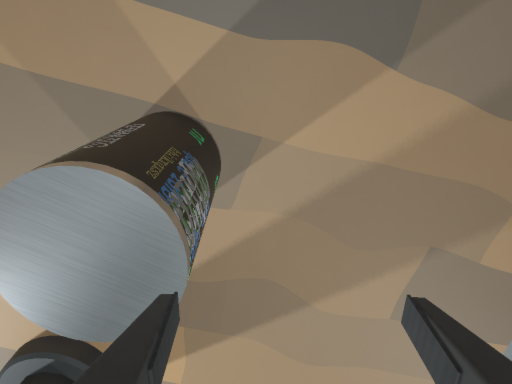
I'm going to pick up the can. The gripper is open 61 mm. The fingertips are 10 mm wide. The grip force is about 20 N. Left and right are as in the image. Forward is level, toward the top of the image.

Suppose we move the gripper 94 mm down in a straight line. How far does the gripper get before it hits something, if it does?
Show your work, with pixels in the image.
Path of the gripper's tip: (291, 307) to (273, 187)
Height above the table: 142 mm to 47 mm
After 21 mm, a finger hits the can at (187, 258).
Answer: About 21 mm
